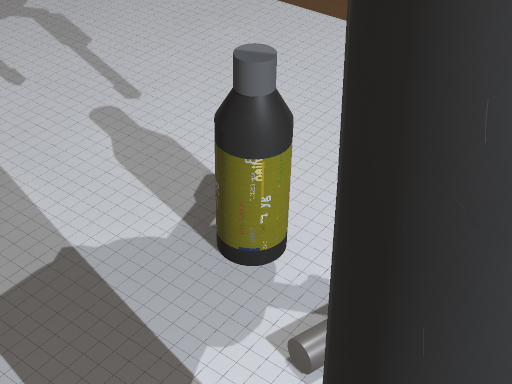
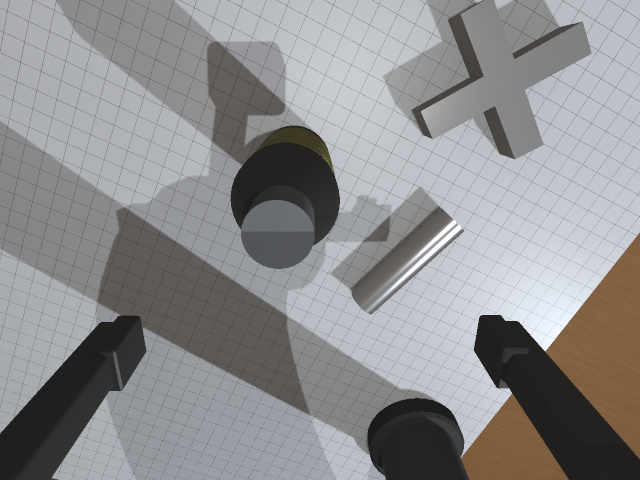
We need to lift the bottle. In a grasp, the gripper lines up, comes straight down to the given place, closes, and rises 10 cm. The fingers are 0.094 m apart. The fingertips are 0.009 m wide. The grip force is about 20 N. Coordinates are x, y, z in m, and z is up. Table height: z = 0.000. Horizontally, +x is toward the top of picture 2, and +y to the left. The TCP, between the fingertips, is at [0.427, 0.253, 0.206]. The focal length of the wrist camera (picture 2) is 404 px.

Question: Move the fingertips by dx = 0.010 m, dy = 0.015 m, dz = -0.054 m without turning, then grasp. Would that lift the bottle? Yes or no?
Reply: Yes

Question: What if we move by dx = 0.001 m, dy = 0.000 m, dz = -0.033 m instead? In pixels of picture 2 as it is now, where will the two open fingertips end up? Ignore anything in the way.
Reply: [179, 278] and [441, 278]

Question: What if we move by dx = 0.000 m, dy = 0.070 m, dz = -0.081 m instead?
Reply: [60, 236] and [263, 236]

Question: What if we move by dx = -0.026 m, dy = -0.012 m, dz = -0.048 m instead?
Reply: [228, 321] and [453, 321]

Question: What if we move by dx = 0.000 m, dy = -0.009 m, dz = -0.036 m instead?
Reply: [207, 277] and [463, 277]
